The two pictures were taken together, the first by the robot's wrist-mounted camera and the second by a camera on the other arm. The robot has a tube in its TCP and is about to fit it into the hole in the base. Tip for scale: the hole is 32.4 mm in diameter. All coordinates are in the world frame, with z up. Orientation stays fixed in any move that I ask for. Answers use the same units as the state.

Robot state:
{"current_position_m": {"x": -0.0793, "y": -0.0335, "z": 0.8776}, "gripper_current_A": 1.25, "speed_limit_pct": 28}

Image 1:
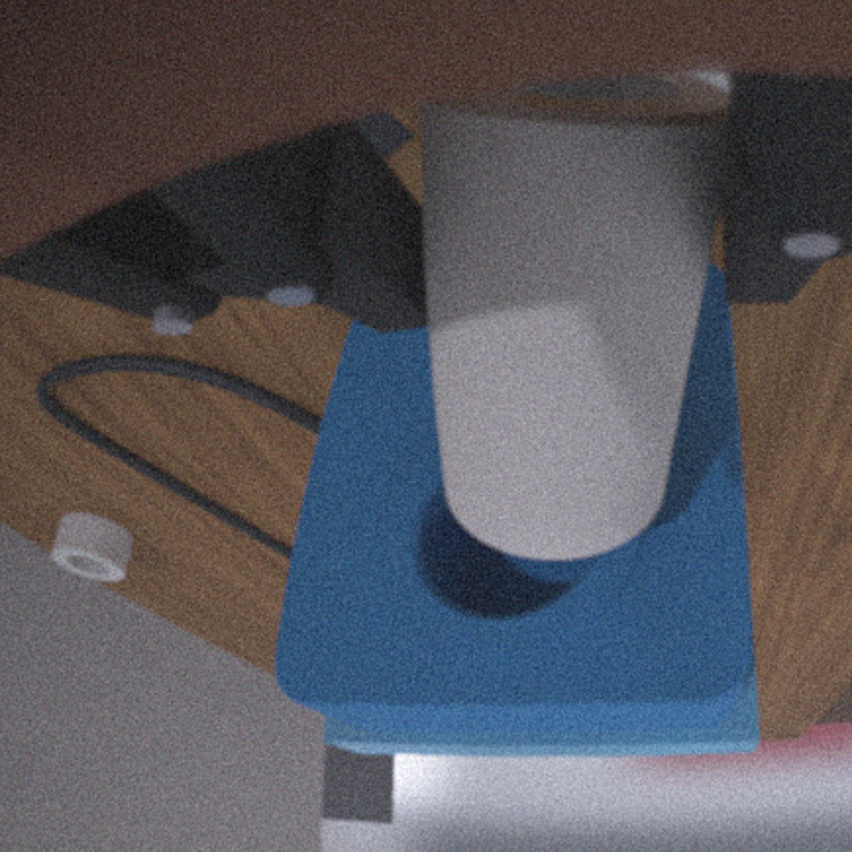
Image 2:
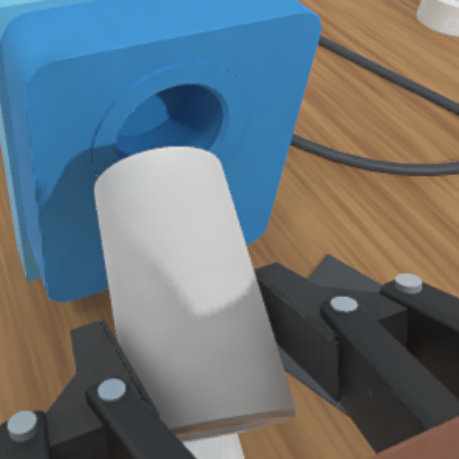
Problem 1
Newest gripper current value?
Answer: 1.25 A

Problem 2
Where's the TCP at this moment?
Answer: {"x": -0.0793, "y": -0.0335, "z": 0.8776}

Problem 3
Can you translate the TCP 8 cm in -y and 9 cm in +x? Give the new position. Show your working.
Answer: Now at {"x": -0.0793, "y": -0.0335, "z": 0.8776}
Move by {"x": 0.0900, "y": -0.0800, "z": 0.0000}
x: -0.0793 + 0.0900 = 0.0107
y: -0.0335 - 0.0800 = -0.1135
z: 0.8776 + 0.0000 = 0.8776
So: {"x": 0.0107, "y": -0.1135, "z": 0.8776}
